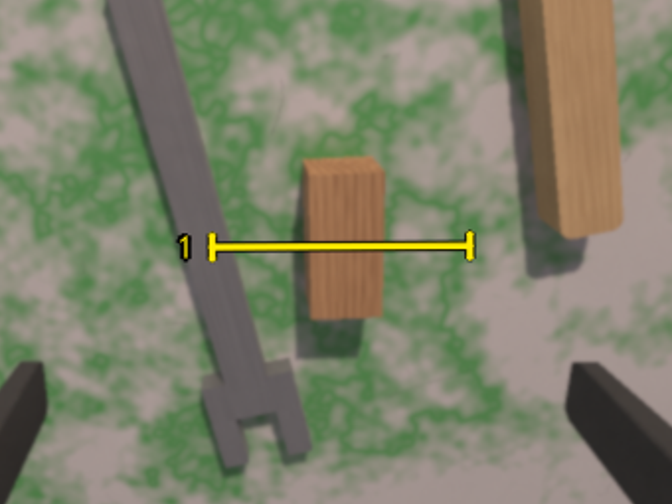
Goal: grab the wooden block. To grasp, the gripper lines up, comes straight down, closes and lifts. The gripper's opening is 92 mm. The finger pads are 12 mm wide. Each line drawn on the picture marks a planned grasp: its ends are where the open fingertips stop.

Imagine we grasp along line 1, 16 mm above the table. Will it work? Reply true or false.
true
